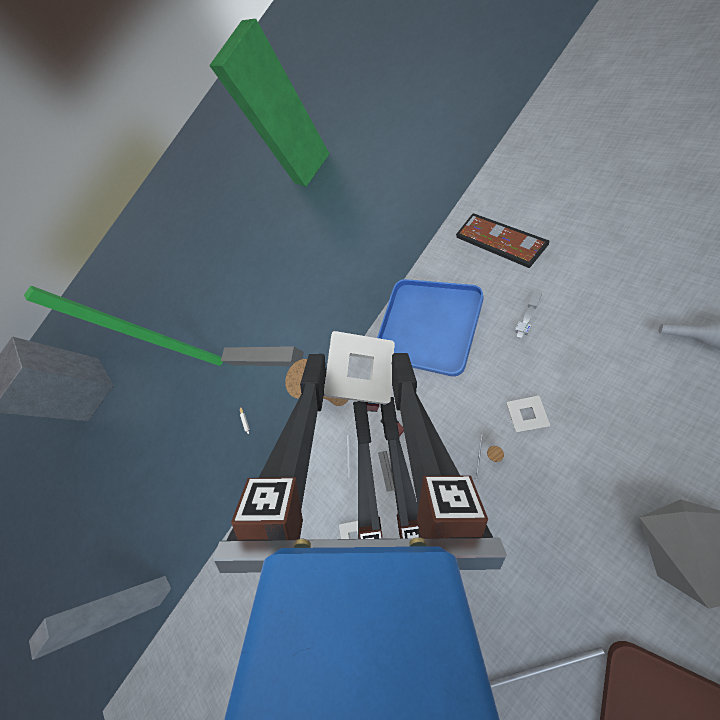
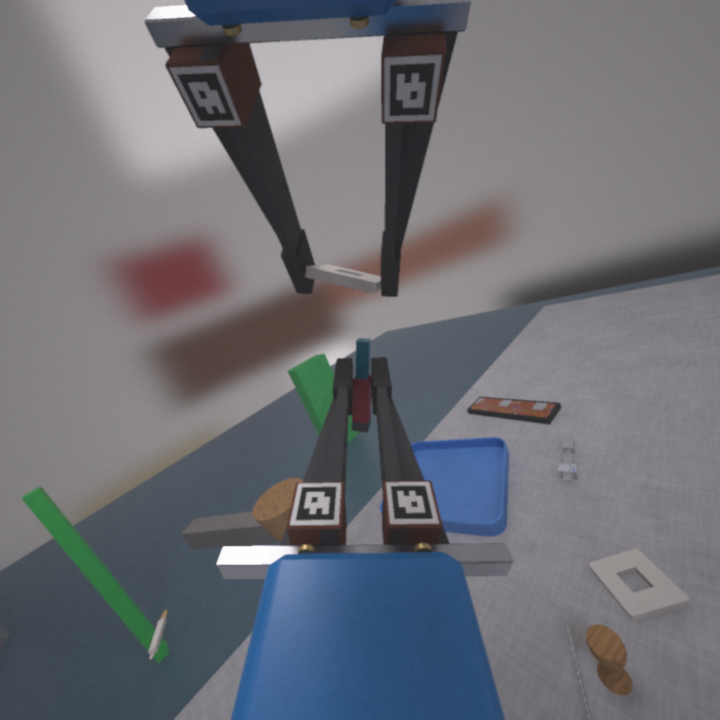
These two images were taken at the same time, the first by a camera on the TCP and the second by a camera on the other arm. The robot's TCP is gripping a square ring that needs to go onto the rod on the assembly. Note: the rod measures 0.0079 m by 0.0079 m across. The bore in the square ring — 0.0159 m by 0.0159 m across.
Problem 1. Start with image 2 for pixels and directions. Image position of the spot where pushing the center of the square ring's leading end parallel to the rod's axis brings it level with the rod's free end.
(347, 334)

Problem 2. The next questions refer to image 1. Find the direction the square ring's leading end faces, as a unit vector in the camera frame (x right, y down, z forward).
[-0.18, 0.27, 0.94]

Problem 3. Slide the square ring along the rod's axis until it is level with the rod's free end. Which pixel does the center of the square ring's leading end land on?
(359, 380)

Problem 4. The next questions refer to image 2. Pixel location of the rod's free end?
(363, 339)

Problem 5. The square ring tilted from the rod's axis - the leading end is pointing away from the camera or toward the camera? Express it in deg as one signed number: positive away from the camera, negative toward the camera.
2

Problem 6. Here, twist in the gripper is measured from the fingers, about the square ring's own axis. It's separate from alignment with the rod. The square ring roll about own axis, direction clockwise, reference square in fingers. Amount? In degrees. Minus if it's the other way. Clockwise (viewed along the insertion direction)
6

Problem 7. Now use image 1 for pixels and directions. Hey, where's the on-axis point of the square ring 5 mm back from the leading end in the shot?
(360, 366)

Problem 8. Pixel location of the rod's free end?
(374, 393)

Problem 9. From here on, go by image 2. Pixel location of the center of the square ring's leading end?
(348, 282)

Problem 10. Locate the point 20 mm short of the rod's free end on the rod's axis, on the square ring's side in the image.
(364, 308)

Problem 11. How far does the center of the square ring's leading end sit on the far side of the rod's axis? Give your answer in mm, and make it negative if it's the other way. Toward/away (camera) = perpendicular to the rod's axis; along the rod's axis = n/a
12

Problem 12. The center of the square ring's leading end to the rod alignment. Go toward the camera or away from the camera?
toward

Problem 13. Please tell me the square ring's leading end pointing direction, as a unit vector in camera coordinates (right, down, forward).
[-0.20, 0.91, 0.36]

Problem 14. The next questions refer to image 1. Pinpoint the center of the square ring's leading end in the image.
(359, 368)

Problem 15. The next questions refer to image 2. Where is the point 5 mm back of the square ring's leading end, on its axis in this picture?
(349, 274)

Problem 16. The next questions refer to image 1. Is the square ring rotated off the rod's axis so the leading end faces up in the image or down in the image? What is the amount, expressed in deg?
1° up
